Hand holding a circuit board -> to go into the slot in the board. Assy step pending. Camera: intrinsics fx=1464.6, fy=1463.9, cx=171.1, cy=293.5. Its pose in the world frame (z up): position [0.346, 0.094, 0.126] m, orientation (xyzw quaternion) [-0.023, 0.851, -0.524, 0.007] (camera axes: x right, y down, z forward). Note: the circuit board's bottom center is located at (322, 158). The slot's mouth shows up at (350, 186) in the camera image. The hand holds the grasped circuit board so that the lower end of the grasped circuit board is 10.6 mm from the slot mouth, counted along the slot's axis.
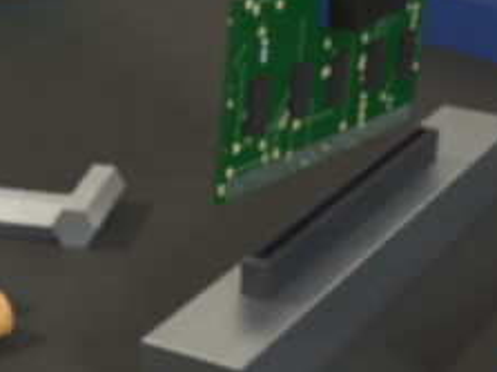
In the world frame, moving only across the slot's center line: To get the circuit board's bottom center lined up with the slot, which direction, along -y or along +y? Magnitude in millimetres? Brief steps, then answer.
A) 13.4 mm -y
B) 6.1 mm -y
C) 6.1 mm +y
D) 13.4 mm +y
Move right ≈ 5.2 mm, along [-1.00, 0.08, 0.00]
Move farther from the camera ≈ 13.8 mm, along [-0.08, -1.00, 0.00]
y: 5.2 × 0.08 + 13.8 × -1.0 = -13.4 mm
=> A
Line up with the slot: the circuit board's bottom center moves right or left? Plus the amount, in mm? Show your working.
Bottom at (322, 158), slot at (350, 186)
Gap along the axis ≈ 10.6 mm
Pushed straight in, it lands at (319, 214)
Its miss has a component of 29.2 px left
Scale that way ≈ 5.56 px/mm
Offset = 29.2 / 5.56 = 5.3 mm
=> 5.3 mm right
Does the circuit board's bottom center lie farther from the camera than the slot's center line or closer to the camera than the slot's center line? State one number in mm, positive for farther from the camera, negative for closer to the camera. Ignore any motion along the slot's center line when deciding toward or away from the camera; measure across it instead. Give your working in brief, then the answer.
Bottom at (322, 158), slot at (350, 186)
Gap along the axis ≈ 10.6 mm
Pushed straight in, it lands at (319, 214)
Its miss has a component of 29.9 px closer to the camera
Scale that way ≈ 2.16 px/mm
Offset = 29.9 / 2.16 = 13.8 mm
=> -13.8
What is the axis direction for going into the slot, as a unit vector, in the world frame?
[0.00, 0.00, -1.00]
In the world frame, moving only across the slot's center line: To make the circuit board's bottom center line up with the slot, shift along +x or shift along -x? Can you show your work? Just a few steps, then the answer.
Move right ≈ 5.2 mm, along [-1.00, 0.08, 0.00]
Move farther from the camera ≈ 13.8 mm, along [-0.08, -1.00, 0.00]
x: 5.2 × -1.0 + 13.8 × -0.08 = -6.3 mm
=> -x
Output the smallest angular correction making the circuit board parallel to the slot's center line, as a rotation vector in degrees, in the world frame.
[-5, 3, 0]
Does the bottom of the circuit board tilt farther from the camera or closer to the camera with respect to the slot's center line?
closer
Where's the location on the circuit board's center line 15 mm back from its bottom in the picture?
(332, 73)
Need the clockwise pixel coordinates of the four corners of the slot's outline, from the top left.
(255, 254), (417, 128), (428, 130), (268, 257)
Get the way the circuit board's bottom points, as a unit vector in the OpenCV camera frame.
[-0.07, 0.93, 0.37]
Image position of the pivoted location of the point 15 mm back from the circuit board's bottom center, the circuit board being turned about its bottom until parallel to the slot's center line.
(328, 75)
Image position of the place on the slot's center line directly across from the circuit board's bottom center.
(354, 132)
